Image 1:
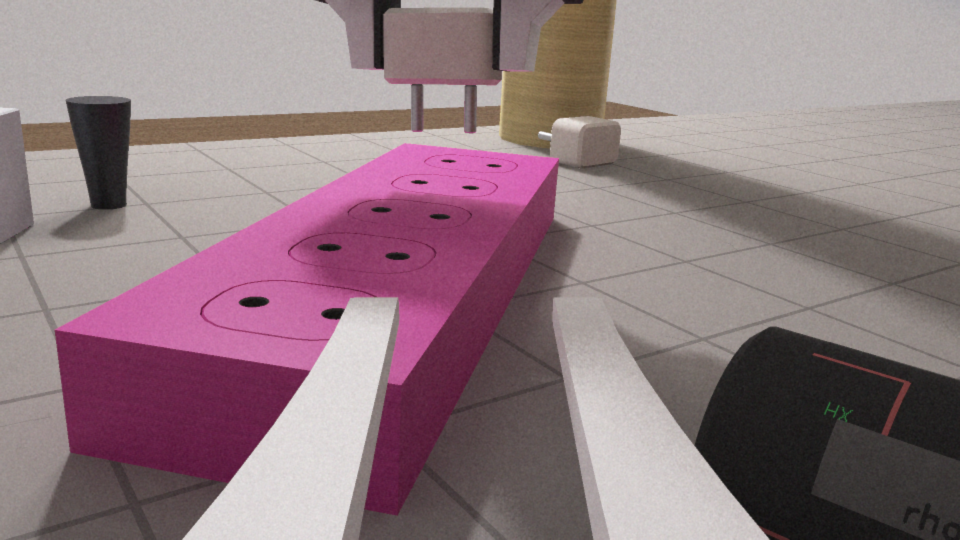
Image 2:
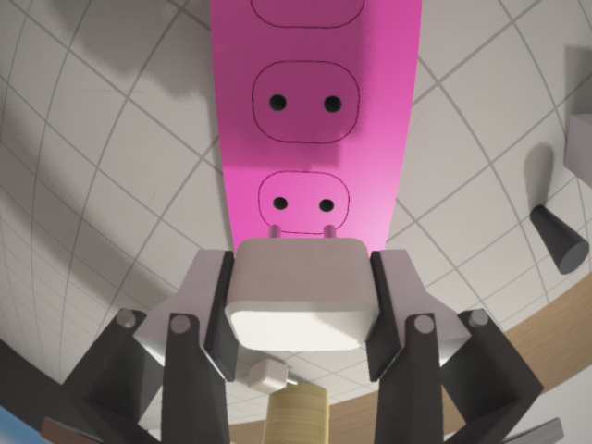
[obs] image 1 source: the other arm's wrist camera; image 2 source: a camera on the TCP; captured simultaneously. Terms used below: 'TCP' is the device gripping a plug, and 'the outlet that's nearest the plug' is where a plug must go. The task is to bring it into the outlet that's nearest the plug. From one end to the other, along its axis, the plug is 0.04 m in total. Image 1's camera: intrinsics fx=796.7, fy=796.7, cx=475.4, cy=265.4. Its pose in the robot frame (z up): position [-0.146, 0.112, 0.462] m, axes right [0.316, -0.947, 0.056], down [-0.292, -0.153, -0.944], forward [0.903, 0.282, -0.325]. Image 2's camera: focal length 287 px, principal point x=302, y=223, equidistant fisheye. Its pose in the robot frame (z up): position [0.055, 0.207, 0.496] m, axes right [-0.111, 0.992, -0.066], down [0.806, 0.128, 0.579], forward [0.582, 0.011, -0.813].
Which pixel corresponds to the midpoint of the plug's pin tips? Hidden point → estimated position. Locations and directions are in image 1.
x=443, y=132
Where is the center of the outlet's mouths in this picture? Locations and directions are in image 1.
x=444, y=184
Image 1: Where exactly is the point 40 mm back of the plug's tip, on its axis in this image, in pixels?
x=444, y=12
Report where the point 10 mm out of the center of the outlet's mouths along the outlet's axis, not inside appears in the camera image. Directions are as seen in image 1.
x=446, y=157
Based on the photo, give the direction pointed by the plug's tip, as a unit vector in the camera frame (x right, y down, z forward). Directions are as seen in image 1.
[-0.01, 0.98, 0.22]
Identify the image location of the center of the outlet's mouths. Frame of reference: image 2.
x=303, y=204
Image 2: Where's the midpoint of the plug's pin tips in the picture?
x=302, y=228
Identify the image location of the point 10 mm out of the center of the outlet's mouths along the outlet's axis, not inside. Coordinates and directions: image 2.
x=301, y=218
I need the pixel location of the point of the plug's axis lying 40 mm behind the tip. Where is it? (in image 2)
x=302, y=332
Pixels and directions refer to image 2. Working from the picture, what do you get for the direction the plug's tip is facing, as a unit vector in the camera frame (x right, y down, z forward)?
[0.00, -0.66, 0.75]
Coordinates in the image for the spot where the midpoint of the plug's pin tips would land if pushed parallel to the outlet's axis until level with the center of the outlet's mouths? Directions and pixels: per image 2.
x=305, y=200
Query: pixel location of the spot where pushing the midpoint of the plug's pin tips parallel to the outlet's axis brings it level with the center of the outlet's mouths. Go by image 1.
x=441, y=185
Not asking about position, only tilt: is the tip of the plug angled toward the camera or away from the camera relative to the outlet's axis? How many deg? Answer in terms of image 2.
Toward, 5 degrees
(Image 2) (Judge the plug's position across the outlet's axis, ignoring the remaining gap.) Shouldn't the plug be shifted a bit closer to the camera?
No
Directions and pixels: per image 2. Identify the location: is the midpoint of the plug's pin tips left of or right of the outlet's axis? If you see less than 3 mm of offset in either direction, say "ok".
ok
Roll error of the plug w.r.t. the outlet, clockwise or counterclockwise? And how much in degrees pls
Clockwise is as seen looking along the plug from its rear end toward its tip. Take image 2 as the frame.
Counterclockwise, 1 degree
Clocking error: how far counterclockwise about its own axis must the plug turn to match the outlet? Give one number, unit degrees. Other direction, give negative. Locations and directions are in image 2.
-1
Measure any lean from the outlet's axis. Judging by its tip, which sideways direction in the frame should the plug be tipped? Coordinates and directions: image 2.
Right
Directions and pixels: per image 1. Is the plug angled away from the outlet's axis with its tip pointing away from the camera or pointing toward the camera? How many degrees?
Toward, 7 degrees
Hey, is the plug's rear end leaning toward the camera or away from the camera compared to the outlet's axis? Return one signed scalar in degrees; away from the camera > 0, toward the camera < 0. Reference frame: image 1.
+7
